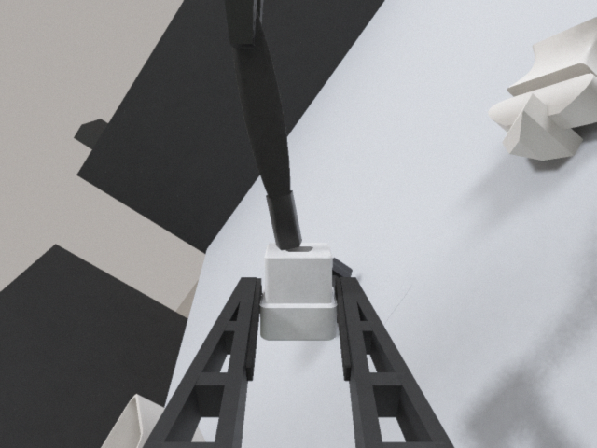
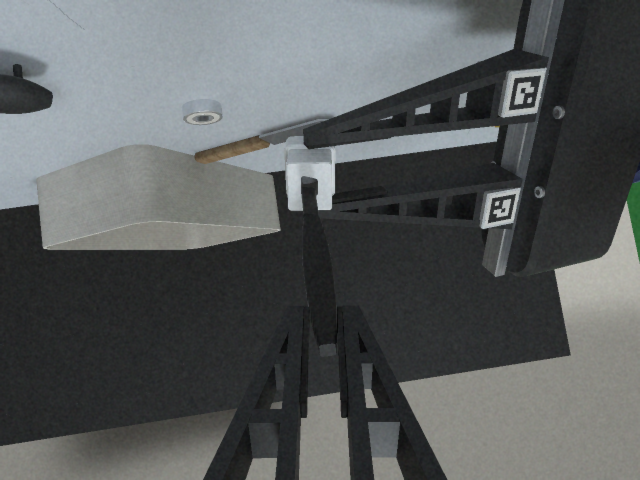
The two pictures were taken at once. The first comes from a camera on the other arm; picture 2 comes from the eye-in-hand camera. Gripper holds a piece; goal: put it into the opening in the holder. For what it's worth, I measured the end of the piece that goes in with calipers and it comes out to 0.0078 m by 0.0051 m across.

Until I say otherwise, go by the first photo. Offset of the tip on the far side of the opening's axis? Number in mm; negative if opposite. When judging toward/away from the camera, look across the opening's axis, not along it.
+0.4

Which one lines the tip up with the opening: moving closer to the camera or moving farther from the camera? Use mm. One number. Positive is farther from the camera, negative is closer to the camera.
-0.4

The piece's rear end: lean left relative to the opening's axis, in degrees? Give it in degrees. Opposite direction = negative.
+10

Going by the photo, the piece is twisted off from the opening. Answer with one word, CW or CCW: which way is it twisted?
CCW

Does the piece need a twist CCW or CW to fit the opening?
It needs a 4° twist CW.

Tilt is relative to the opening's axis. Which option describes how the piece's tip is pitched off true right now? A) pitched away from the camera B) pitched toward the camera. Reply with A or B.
A

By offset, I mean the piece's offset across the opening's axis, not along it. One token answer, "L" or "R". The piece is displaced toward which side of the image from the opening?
L
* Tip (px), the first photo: [289, 246]
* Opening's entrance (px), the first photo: [298, 249]
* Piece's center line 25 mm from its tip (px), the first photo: [272, 160]
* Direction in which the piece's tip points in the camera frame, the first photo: [0.18, 0.94, 0.29]
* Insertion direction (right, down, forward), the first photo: [0.00, 0.98, 0.21]
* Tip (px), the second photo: [308, 194]
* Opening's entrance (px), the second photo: [309, 187]
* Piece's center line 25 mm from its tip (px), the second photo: [314, 241]
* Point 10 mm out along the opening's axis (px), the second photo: [309, 199]
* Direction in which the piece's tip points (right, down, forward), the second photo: [-0.09, -0.65, 0.75]
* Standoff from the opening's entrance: 0.8 mm
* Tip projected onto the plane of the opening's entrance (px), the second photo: [308, 193]
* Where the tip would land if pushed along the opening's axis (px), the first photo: [289, 248]
